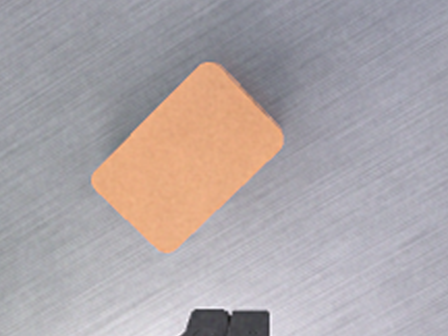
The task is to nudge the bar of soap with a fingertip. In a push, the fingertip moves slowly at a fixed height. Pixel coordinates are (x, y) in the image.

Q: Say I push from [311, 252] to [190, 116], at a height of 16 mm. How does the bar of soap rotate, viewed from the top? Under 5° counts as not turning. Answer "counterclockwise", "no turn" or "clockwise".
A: counterclockwise
